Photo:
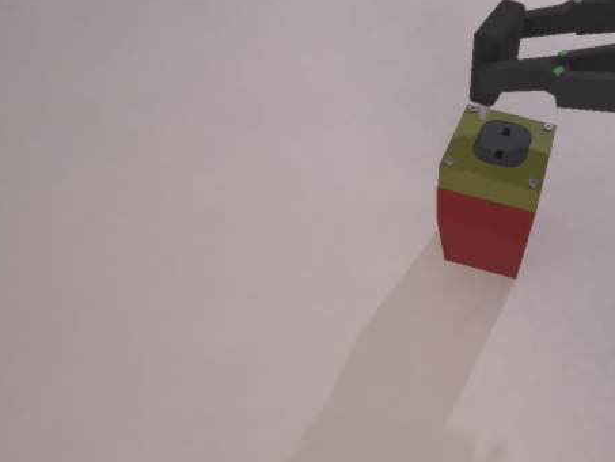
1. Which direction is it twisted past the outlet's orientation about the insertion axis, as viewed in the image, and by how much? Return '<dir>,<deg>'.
clockwise,7
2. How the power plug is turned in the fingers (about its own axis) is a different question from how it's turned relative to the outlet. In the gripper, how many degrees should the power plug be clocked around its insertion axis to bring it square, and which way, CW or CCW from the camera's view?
7° CCW
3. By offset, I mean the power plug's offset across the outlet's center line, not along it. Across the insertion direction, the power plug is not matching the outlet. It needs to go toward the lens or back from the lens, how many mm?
Toward the lens, 8.0 mm.
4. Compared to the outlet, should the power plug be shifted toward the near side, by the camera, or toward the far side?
Toward the near side, 8.0 mm.
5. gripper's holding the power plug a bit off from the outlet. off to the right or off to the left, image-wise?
to the left
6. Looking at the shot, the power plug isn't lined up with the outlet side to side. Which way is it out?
Left
